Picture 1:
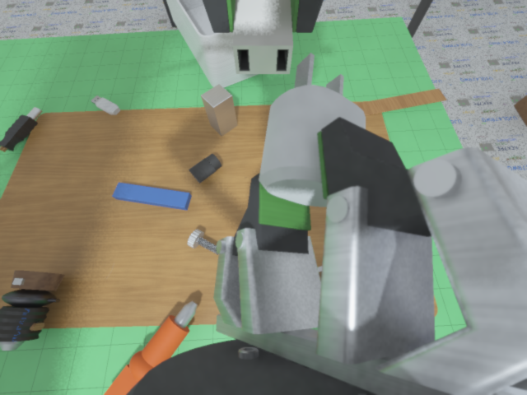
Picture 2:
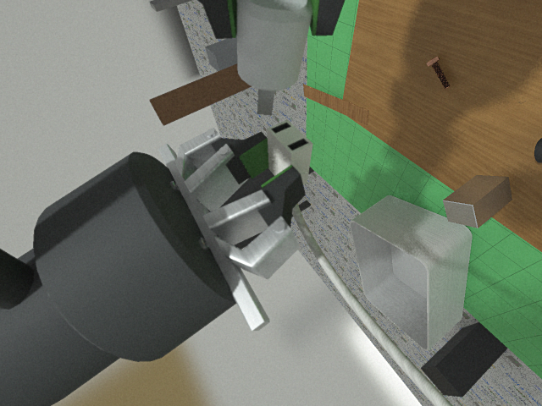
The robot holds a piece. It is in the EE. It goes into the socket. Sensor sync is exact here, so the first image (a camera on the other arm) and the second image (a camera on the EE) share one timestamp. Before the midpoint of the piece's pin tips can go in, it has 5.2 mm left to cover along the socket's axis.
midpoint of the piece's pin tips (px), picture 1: (320, 70)
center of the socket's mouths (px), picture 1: (262, 60)
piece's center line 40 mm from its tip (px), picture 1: (310, 188)
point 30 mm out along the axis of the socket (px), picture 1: (262, 138)
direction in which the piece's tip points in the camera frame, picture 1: [0.14, -0.95, 0.29]
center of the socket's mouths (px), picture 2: (289, 135)
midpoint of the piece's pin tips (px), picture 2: (264, 104)
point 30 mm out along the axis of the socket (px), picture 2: (292, 65)
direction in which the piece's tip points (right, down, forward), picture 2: [-0.10, 0.51, 0.85]
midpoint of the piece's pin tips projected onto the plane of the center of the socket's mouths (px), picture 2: (265, 114)
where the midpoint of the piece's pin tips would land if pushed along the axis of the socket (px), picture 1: (319, 58)
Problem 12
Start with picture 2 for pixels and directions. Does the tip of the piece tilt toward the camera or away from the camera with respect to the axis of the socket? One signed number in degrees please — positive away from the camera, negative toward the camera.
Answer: +4.9
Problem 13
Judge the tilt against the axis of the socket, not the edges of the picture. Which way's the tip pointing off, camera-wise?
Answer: Away from the camera.
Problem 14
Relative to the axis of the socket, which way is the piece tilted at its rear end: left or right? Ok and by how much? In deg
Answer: right, 7.6°
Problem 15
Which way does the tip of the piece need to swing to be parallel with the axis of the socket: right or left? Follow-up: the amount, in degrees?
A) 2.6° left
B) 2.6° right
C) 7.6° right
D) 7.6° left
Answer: C
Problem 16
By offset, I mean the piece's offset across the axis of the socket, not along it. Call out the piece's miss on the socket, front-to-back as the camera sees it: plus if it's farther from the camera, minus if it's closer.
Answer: +15.1 mm
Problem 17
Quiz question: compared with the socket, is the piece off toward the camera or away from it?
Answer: Away from it
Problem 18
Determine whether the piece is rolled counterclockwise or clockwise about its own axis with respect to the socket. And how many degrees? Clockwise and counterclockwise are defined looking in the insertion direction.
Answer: clockwise, 31.9°
